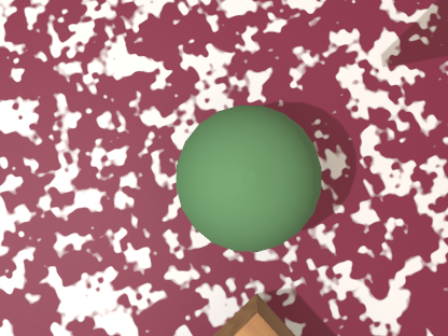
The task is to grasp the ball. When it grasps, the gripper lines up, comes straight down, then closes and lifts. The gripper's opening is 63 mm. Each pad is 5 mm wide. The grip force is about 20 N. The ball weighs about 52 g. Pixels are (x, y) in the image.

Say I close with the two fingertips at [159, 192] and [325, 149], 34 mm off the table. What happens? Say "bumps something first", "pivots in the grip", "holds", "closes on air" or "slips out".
holds
